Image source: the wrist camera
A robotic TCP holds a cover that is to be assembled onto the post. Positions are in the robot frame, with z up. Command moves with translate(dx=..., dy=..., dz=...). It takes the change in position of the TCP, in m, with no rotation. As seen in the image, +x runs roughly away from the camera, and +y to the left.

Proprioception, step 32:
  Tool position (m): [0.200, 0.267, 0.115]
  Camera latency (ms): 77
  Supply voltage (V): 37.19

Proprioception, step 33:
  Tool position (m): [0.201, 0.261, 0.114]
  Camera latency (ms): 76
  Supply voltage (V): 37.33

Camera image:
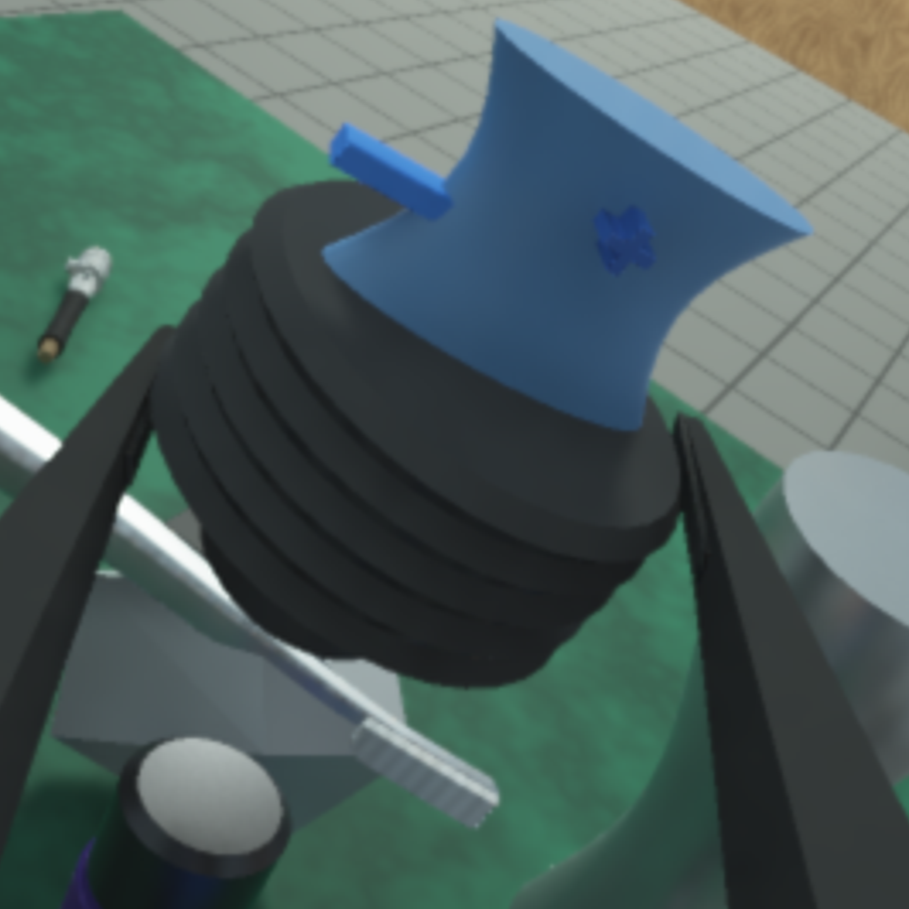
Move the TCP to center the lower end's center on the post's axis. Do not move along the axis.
translate(dx=-0.013, dy=0.000, dz=0.000)
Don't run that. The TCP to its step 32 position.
translate(dx=-0.001, dy=0.006, dz=0.001)
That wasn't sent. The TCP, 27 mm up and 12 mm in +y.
translate(dx=0.000, dy=0.012, dz=0.027)
